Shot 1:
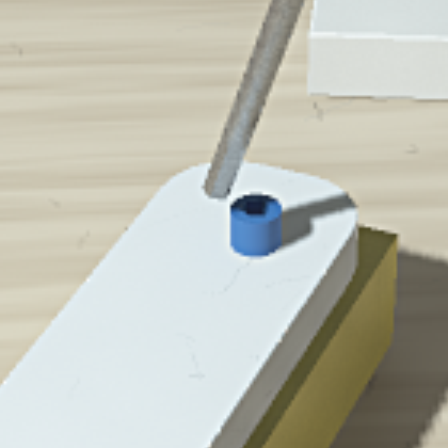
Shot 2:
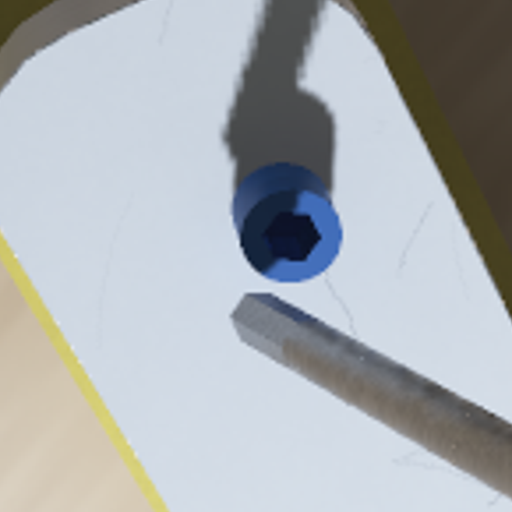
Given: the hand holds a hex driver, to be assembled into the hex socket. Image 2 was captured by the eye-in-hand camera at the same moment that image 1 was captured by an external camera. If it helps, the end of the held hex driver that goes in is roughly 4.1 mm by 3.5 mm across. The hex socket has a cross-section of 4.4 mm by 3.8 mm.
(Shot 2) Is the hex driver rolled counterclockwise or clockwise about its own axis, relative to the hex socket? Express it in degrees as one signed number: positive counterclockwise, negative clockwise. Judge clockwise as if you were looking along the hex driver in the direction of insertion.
-3
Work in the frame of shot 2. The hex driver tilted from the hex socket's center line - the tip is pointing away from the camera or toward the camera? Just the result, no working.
away
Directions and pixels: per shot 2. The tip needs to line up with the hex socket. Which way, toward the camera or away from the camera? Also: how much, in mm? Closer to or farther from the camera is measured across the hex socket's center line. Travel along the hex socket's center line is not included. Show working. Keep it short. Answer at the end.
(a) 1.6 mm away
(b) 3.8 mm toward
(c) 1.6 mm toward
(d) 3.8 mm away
Shot 2: tip at (254, 316), hex socket at (291, 236)
Shot 1: tip at (215, 192), hex socket at (255, 208)
Let g be the gap along the axis, d the offset away from shot 2's camera, and s the offset to the right in shot 2
s ≈ -4.3 mm
In shot 2 it looks 4.7 mm out along the axis: 0.38 g + 0.93 d + 0.03 s = 4.7
In shot 1 it looks 2.4 mm out along the axis: 0.82 g - 0.48 d - 0.31 s = 2.4
Solving: g = 3.5 mm, d = 3.8 mm
Final answer: b
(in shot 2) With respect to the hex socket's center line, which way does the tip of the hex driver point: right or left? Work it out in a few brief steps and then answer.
Tip at (254, 316)
30 mm back along its center line: (437, 419)
If it were straight, that would be at (310, 498)
The difference has a component of 145.8 px right
At about 15.97 px/mm, that's 145.8 / 15.97 = 9.1 mm
Its rear end leans asin(9.1 / 30) = 18° that way, so its tip points left
Final answer: left
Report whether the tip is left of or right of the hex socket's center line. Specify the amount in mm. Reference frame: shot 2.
left, 4.3 mm
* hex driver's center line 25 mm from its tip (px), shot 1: (267, 54)
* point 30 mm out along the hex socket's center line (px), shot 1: (255, 22)
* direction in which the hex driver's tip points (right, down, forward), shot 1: [-0.23, 0.65, 0.72]
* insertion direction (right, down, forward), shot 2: [-0.33, -0.41, 0.85]
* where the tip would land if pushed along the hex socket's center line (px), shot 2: (249, 298)
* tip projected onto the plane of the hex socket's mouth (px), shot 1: (215, 212)
